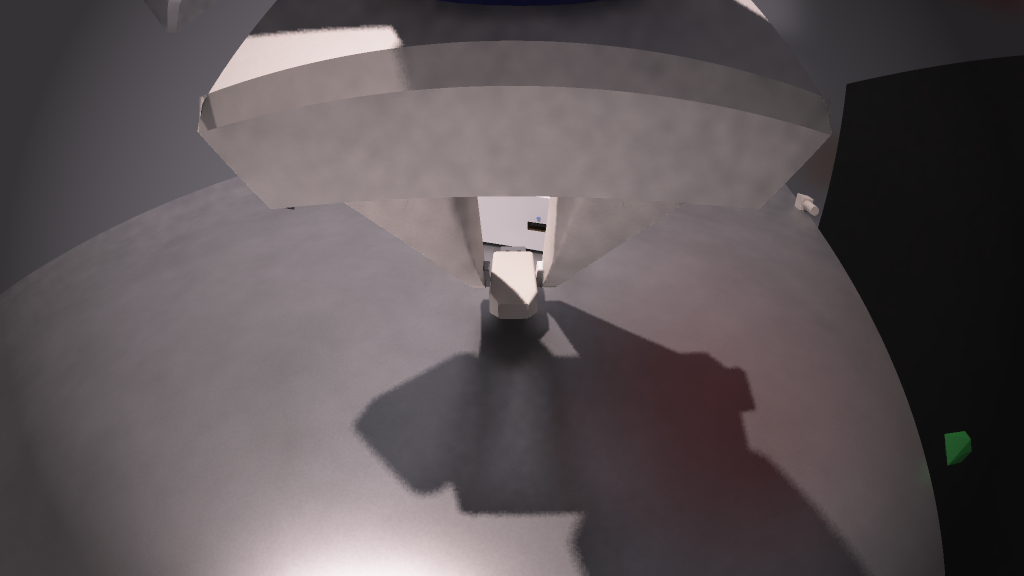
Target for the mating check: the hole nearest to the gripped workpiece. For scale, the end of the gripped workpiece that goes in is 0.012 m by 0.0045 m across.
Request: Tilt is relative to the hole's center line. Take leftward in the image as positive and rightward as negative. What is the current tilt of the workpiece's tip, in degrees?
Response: 19°
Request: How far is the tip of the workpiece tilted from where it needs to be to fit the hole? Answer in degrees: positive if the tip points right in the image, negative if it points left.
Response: -19°
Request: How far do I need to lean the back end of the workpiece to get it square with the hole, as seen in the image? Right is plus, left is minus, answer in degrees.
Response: -19°
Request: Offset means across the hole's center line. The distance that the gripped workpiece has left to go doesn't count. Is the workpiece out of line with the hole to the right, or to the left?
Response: left
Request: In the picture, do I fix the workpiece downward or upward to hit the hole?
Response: Fix it upward in the picture.
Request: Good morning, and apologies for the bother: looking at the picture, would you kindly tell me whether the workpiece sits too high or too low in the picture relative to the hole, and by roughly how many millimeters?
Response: Too low, by 2.2 mm
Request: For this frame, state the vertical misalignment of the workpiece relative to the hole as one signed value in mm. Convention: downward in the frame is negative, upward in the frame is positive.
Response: -2.2 mm
